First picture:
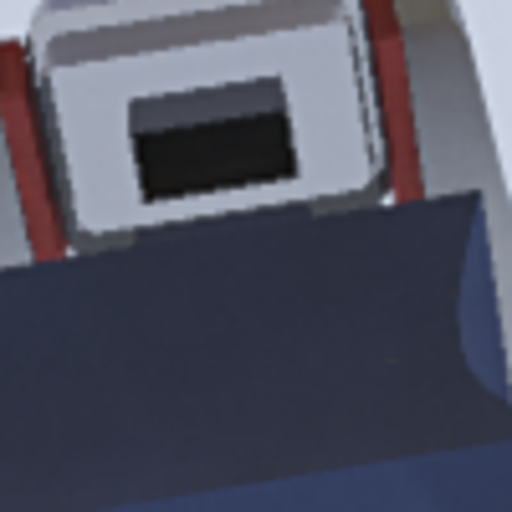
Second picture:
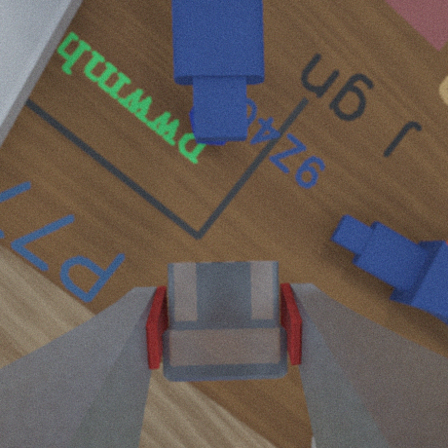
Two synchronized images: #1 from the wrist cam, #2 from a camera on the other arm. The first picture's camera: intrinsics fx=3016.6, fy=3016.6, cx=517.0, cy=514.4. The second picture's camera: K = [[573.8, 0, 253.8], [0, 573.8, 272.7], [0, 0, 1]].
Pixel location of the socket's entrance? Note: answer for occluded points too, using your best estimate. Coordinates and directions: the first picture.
[215, 157]
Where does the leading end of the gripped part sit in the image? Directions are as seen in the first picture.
[228, 250]
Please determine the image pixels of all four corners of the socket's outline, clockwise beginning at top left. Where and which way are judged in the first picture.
[128, 134], [289, 108], [301, 179], [142, 205]
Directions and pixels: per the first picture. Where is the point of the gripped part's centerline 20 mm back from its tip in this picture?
[236, 336]
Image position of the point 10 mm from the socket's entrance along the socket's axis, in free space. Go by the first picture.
[219, 188]
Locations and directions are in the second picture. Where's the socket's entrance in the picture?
[223, 262]
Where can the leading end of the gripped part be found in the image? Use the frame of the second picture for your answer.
[221, 139]
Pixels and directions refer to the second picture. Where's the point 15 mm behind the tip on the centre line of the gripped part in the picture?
[219, 69]
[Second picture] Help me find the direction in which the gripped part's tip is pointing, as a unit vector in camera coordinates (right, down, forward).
[0.03, 1.00, 0.03]
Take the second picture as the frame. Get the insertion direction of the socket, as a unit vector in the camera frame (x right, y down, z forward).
[0.02, 1.00, 0.03]
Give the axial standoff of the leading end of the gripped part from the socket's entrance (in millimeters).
26.6
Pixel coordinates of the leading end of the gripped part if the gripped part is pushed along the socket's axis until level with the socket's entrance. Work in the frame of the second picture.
[223, 262]
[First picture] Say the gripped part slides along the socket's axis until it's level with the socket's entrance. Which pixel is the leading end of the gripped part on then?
[217, 158]
